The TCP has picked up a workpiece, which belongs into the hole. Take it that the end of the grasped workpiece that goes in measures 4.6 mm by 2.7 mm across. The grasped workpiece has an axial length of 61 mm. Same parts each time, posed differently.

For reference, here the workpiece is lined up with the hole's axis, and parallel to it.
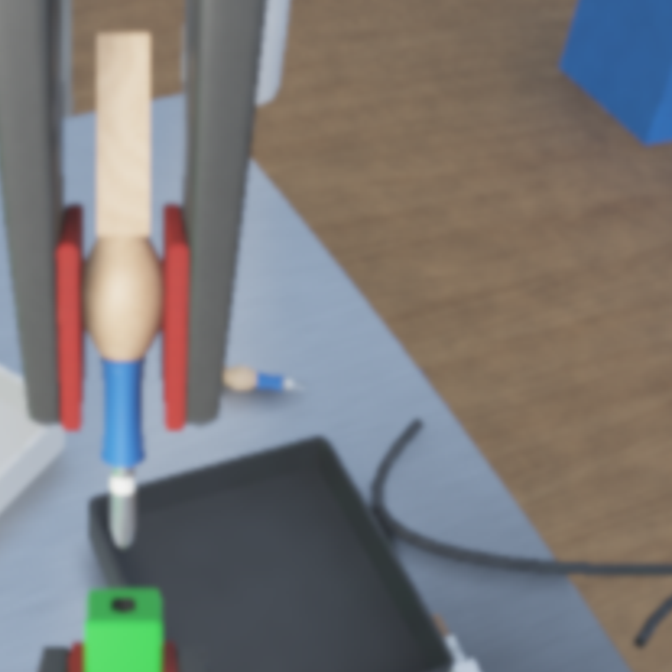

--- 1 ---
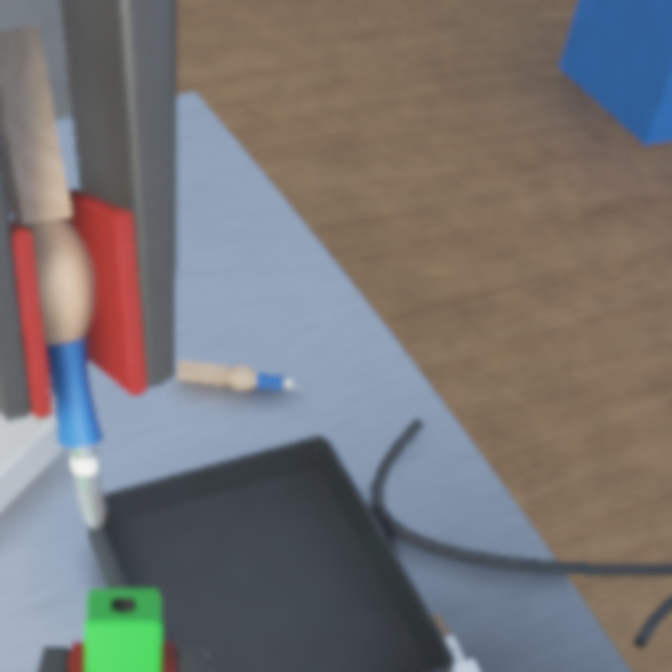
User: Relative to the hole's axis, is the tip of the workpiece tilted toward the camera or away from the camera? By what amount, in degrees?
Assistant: 2.6 deg toward
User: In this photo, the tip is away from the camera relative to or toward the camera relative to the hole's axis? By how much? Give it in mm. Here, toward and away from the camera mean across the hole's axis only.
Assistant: 1.8 mm away
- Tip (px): (95, 525)
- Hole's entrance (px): (123, 604)
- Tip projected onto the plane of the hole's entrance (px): (96, 599)
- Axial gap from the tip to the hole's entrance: 10.0 mm

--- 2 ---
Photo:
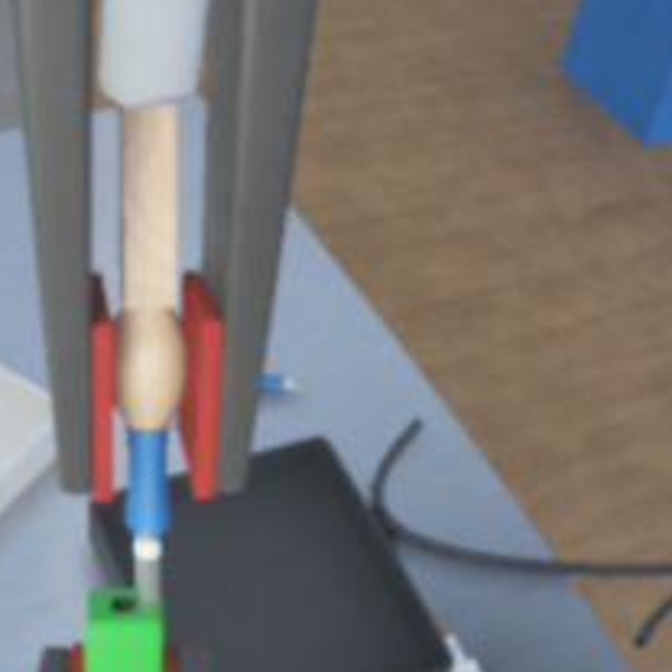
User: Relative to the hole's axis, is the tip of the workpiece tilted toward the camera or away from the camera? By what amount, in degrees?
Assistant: 0.6 deg away
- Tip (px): (147, 603)
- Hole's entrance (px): (123, 604)
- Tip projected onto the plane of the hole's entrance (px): (147, 604)
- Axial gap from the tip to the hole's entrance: 0.2 mm

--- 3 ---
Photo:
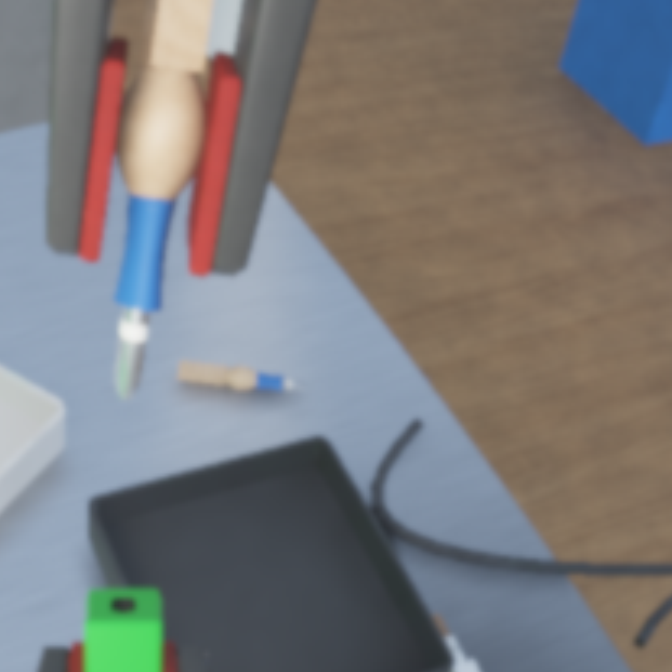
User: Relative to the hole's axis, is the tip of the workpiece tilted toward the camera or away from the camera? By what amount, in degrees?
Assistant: 1.2 deg away
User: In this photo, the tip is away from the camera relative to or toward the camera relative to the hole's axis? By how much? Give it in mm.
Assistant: 2.6 mm toward
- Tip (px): (124, 396)
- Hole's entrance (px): (123, 604)
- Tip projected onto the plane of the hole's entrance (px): (124, 613)
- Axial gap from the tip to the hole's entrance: 27.4 mm
